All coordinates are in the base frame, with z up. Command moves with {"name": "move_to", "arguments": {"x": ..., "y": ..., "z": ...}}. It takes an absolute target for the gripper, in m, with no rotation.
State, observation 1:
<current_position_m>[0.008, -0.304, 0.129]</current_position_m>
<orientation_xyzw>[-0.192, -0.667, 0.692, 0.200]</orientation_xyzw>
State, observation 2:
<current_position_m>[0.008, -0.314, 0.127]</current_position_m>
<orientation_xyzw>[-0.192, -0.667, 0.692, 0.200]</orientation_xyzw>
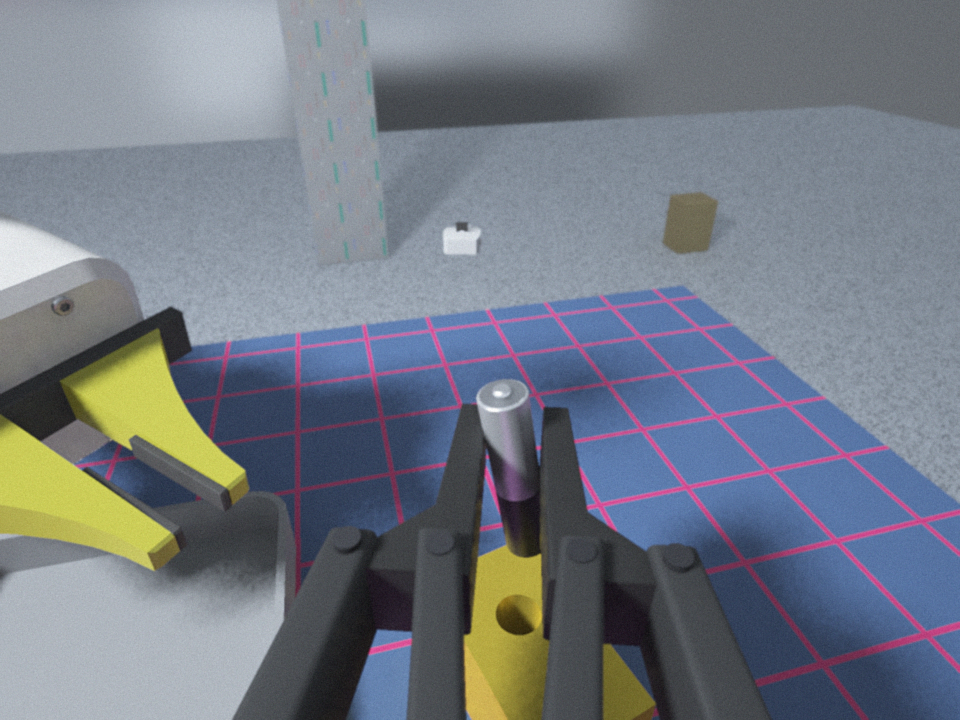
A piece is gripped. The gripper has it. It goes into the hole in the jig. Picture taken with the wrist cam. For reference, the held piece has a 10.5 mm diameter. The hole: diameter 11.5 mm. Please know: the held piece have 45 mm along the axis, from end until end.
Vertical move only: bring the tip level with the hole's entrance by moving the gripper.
{"name": "move_to", "arguments": {"x": 0.008, "y": -0.314, "z": 0.107}}
